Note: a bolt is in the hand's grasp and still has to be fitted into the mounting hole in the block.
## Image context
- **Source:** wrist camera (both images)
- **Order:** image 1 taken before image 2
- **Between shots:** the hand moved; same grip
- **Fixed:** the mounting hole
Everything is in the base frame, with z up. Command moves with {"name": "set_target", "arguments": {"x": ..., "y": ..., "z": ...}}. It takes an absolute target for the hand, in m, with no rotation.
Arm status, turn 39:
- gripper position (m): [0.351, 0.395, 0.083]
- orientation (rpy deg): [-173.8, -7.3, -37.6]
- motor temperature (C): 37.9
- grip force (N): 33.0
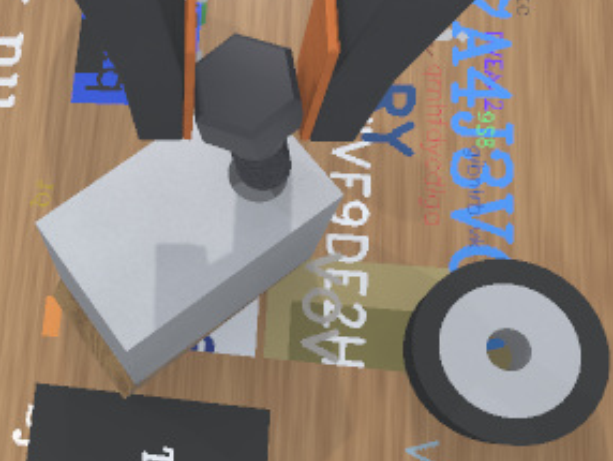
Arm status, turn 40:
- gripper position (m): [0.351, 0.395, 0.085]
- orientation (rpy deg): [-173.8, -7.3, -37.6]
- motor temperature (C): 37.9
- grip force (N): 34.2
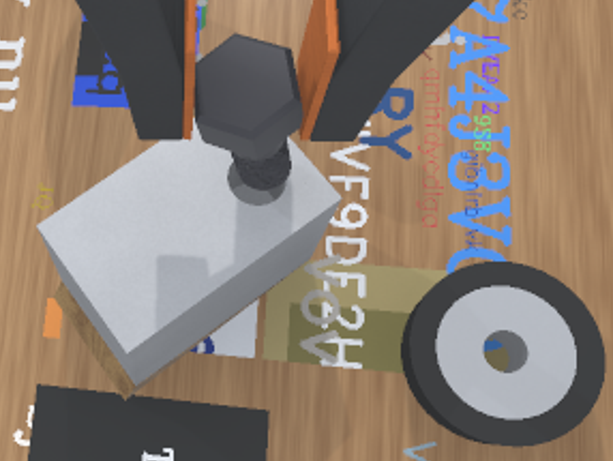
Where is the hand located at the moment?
[0.351, 0.395, 0.085]
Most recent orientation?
[-173.8, -7.3, -37.6]
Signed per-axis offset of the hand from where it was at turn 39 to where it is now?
[0.000, 0.000, 0.002]
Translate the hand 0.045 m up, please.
{"name": "set_target", "arguments": {"x": 0.351, "y": 0.395, "z": 0.130}}
